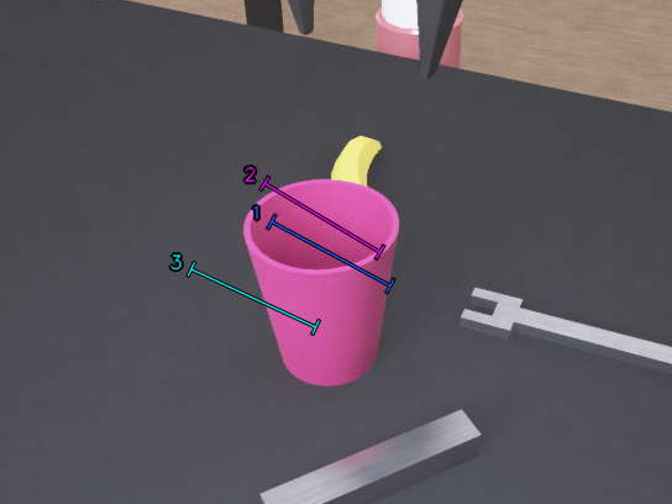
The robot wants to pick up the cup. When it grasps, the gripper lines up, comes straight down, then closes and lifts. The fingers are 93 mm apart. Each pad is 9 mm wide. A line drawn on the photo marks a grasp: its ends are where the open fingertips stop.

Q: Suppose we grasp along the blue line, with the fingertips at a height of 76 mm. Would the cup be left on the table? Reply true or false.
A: false
